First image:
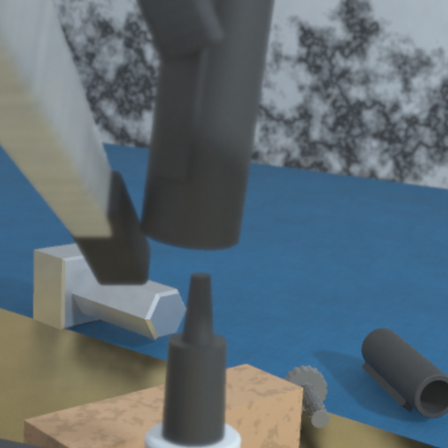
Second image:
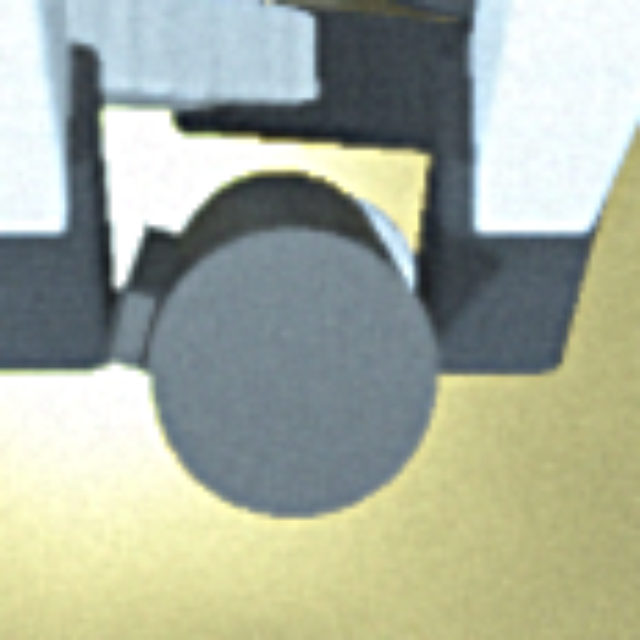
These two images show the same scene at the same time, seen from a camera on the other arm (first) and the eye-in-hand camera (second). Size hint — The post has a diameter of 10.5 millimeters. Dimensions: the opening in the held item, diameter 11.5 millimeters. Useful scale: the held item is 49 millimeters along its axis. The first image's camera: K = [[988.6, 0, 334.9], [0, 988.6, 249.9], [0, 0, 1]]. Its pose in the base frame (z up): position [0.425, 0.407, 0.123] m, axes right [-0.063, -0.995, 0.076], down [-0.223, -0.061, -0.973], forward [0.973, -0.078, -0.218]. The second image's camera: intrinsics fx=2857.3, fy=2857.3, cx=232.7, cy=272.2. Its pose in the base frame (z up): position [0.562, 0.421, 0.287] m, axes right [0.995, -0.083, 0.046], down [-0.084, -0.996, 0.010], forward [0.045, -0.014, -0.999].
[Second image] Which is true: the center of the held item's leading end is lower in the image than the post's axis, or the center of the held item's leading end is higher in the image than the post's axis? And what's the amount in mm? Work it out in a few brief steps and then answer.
Leading end at [277, 276], post at [352, 291]
Gap along the axis ≈ 7.6 mm
Pushed straight on, it lands at [271, 275]
Its miss has a component of 16.3 px up in the image
Scale that way ≈ 13.95 px/mm
Offset = 16.3 / 13.95 = 1.2 mm
=> higher, 1.2 mm
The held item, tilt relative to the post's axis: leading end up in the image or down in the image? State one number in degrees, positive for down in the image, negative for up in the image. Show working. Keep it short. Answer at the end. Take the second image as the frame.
Leading end at [277, 276]
30 mm back along its center line: [285, 329]
If it were straight, that would be at [309, 282]
The difference has a component of 46.8 px down in the image
At about 17.09 px/mm, that's 46.8 / 17.09 = 2.7 mm
Its tail end leans asin(2.7 / 30) = 5° that way, so its leading end points up in the image
=> -5
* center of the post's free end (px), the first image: [200, 275]
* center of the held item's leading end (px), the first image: [189, 235]
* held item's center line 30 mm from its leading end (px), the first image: [216, 38]
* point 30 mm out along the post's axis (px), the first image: [210, 86]
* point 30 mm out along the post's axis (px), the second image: [395, 300]
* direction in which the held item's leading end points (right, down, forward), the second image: [0.00, -0.10, 0.99]
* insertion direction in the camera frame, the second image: [-0.05, -0.01, 1.00]
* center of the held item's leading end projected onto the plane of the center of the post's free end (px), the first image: [187, 283]
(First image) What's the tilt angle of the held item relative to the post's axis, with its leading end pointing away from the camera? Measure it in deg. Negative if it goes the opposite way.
3
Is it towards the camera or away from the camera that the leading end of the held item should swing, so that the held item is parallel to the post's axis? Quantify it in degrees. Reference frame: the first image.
towards, 3°
